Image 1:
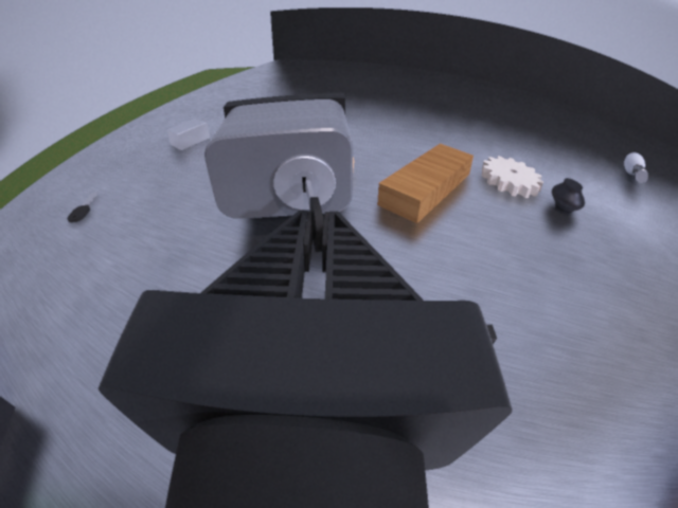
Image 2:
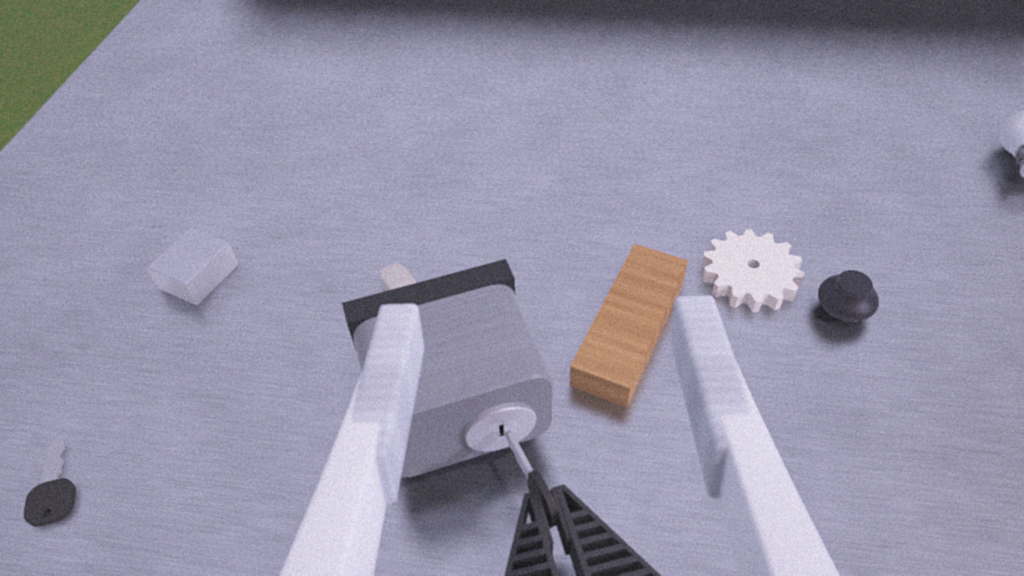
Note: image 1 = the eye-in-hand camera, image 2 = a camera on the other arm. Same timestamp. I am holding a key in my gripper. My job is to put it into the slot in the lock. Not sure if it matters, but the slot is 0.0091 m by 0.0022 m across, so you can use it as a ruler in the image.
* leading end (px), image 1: (307, 185)
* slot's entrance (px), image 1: (304, 184)
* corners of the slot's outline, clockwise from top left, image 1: (301, 176), (306, 176), (307, 192), (303, 192)
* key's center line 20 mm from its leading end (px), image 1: (312, 208)
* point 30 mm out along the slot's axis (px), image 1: (303, 221)
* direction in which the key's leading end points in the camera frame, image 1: [-0.19, -0.66, 0.73]
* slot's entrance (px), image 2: (501, 430)
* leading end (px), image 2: (507, 432)
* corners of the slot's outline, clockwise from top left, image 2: (498, 425), (503, 424), (504, 435), (499, 436)
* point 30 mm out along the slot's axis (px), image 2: (525, 495)
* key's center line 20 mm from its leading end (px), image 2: (528, 473)
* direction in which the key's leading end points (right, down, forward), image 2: [-0.43, -0.67, 0.61]
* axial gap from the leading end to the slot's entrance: 2.2 mm
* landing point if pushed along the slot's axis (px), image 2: (505, 428)
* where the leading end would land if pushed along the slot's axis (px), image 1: (307, 183)
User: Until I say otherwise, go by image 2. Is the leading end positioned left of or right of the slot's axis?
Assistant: right
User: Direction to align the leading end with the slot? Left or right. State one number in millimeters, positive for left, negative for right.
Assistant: +1.7
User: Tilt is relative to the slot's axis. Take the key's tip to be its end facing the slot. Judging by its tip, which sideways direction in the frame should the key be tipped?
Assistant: Right
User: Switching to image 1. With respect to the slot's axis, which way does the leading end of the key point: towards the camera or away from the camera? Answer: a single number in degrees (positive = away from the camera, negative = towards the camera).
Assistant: +1
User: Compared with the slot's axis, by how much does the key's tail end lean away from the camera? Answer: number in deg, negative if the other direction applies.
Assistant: -1
